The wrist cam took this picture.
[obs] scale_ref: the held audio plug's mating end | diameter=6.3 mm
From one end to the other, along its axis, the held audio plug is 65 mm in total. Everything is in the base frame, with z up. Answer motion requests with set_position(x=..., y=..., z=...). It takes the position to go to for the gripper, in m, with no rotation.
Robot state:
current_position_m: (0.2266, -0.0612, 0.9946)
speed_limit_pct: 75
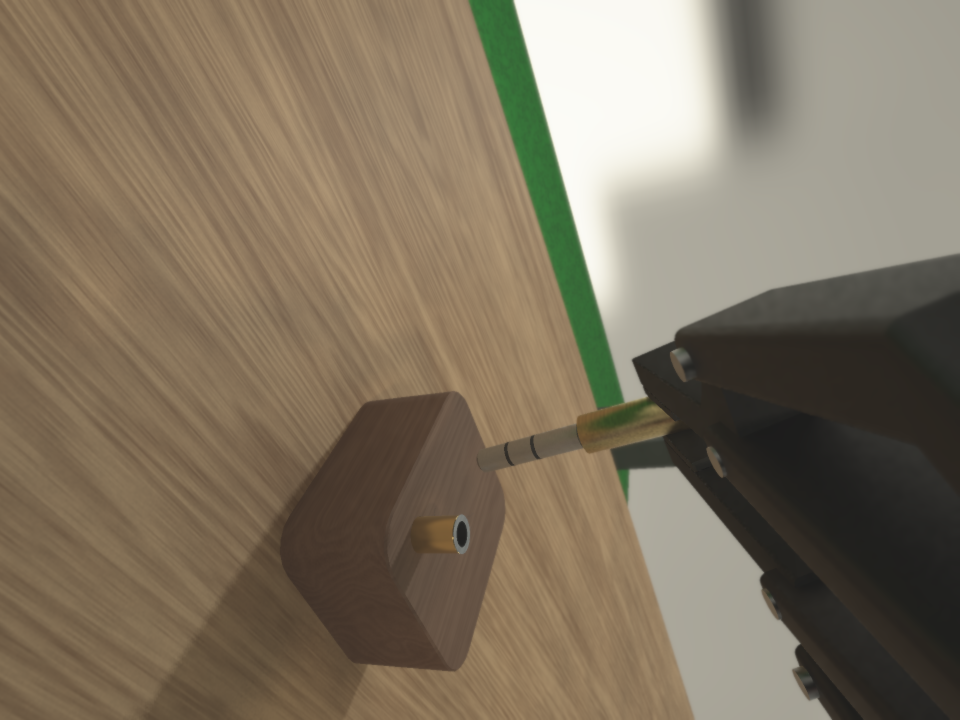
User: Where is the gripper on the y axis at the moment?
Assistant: -0.0612 m
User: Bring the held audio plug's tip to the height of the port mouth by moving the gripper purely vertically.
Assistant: set_position(x=0.2266, y=-0.0612, z=0.9897)
